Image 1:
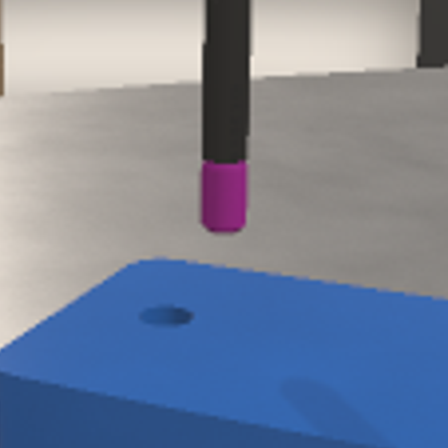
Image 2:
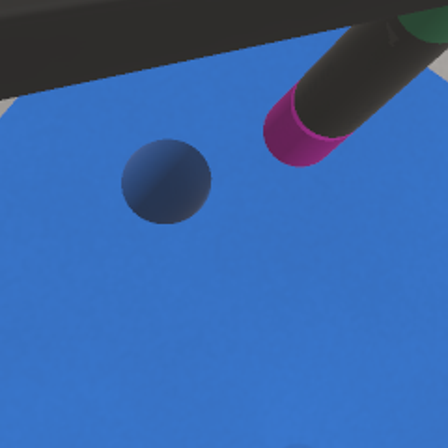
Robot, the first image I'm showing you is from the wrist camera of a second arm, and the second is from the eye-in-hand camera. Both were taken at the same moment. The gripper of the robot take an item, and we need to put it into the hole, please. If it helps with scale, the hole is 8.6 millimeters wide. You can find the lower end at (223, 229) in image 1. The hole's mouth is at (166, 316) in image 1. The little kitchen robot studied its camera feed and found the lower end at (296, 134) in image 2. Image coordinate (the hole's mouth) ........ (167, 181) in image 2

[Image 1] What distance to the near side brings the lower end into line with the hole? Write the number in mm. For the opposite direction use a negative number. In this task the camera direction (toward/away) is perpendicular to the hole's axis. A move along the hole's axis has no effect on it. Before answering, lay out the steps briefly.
Image 1: lower end at (223, 229), hole at (166, 316)
Image 2: lower end at (296, 134), hole at (167, 181)
Let g be the gap along the axis, d the offset away from image 1's camera, and s the offset to the right in image 1
s ≈ 8.6 mm
In image 1 it looks 13.2 mm out along the axis: 0.93 g + 0.36 d - 0.01 s = 13.2
In image 2 it looks 10.6 mm out along the axis: 0.32 g + 0.84 d + 0.44 s = 10.6
Solving: g = 13.1 mm, d = 3.1 mm
Answer: 3.1
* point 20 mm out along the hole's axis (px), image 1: (166, 189)
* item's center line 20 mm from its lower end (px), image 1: (225, 99)
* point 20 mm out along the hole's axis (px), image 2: (219, 124)
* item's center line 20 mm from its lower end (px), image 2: (363, 70)
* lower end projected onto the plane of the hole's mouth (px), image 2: (259, 169)
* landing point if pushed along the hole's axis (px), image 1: (221, 309)
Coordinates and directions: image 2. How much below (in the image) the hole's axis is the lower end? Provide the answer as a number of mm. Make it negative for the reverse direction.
-2.7
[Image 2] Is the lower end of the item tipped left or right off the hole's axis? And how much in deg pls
0 deg
